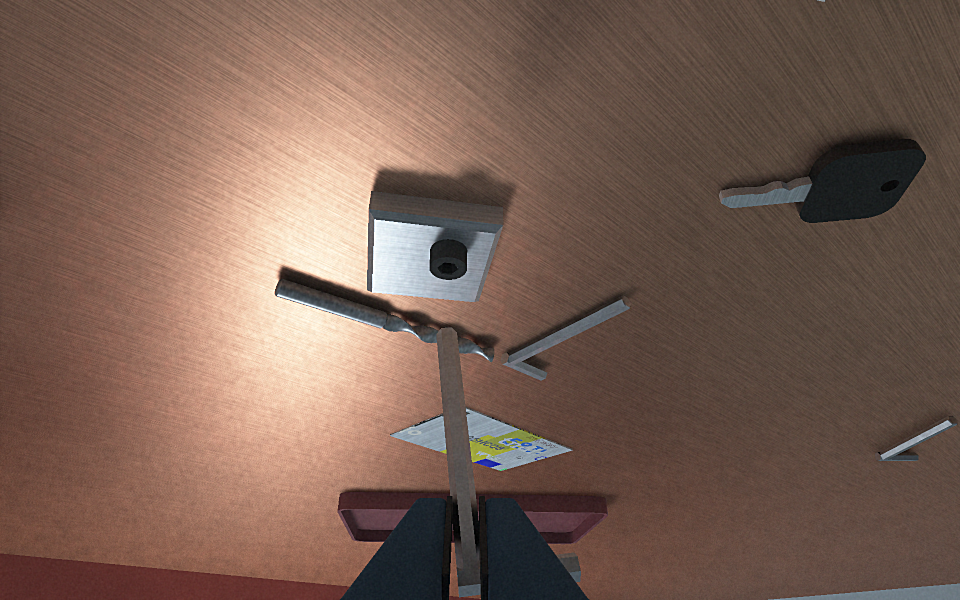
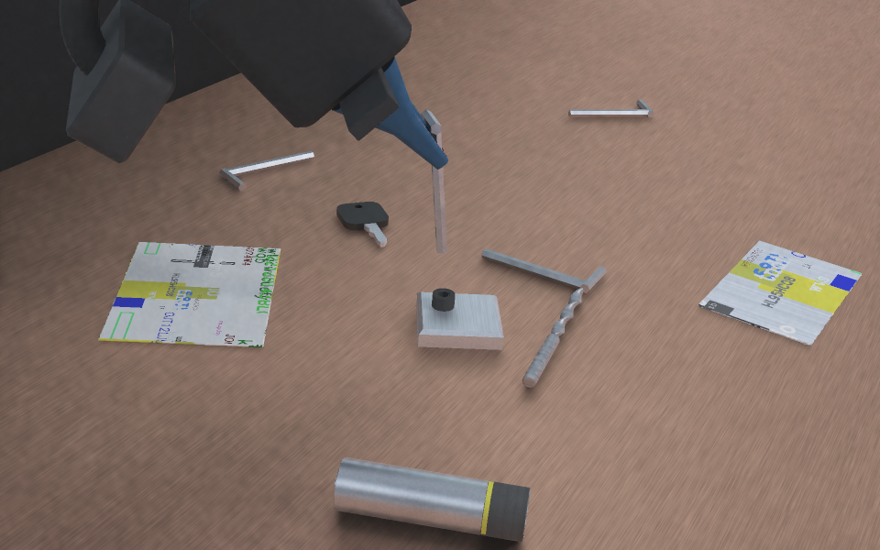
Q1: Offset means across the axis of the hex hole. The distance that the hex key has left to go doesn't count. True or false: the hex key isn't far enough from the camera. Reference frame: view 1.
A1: True
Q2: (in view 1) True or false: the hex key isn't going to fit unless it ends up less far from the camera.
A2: False
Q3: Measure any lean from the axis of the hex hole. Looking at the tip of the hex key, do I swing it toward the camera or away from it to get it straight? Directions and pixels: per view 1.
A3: Toward
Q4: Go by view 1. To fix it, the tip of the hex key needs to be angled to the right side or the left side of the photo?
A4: It needs to be angled to the right side.
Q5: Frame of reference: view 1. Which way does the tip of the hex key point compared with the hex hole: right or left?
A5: Left
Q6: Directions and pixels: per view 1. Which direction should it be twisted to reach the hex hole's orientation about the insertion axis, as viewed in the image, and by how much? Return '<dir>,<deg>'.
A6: clockwise,9
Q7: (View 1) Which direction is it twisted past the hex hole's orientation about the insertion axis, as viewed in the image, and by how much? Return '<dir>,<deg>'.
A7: counterclockwise,9
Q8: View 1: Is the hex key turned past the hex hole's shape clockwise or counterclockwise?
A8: counterclockwise
